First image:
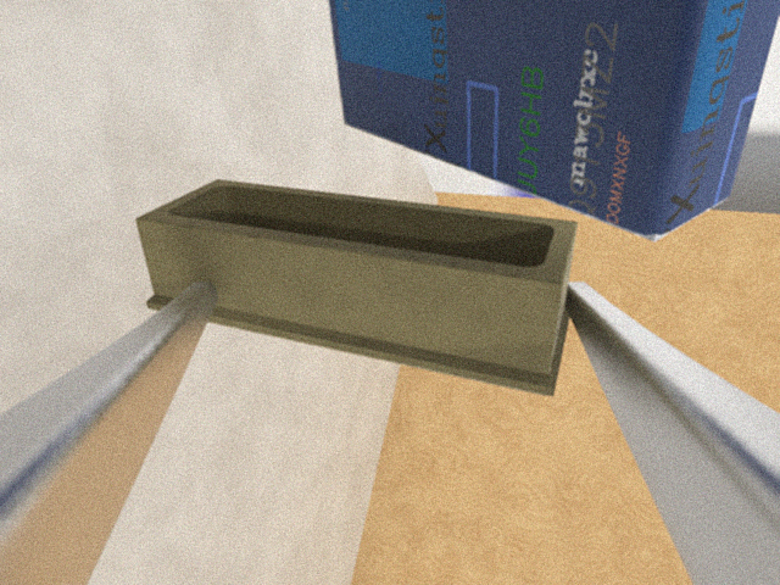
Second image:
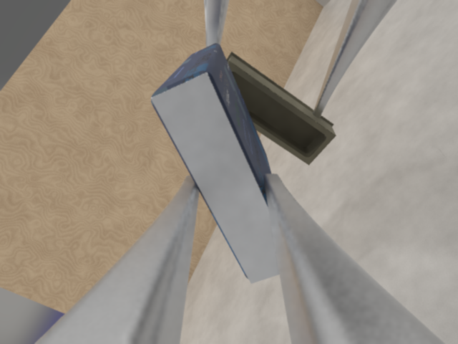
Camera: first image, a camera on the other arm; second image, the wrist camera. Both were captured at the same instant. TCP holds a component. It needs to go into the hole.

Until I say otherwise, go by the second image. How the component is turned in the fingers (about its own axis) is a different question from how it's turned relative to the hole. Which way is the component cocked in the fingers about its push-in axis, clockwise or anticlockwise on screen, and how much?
anticlockwise, 22.5°
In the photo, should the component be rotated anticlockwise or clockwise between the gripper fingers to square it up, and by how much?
It should be rotated 22.5° clockwise between the fingers.
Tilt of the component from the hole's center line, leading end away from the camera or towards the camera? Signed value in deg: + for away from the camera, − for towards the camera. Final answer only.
4.4
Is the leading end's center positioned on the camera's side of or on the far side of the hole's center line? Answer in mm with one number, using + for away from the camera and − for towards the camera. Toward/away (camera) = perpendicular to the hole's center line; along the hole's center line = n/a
-8
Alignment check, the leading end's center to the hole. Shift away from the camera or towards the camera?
Away
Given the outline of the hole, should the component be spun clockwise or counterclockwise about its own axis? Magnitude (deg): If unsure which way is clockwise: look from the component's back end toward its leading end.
Counterclockwise, 32.8°
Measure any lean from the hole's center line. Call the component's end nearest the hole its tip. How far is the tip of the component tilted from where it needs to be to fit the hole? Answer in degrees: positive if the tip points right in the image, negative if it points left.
-4.9°
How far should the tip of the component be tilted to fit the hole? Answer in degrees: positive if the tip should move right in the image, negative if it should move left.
+4.9°
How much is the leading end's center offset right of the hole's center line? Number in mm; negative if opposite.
-28
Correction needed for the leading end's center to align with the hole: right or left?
Right
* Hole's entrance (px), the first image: x=351, y=219
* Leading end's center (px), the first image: x=495, y=154
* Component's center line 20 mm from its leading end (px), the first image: x=497, y=44
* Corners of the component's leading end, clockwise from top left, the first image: x=345, y=124, x=407, y=105, x=729, y=200, x=657, y=243
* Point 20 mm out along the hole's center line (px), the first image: x=346, y=122
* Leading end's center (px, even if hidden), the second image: x=230, y=110
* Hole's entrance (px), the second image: x=271, y=116
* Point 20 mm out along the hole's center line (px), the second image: x=272, y=127
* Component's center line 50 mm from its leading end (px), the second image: x=230, y=135
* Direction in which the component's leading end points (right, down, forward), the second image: [0.00, -0.43, 0.90]
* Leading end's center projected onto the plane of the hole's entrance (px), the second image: x=232, y=103
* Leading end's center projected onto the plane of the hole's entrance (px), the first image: x=490, y=222
